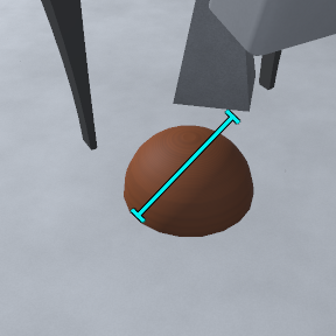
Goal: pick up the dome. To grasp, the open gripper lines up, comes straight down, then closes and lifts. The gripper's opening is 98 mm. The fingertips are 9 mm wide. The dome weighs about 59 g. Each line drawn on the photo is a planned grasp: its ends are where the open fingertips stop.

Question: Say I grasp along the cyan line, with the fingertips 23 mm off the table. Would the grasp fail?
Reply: Yes
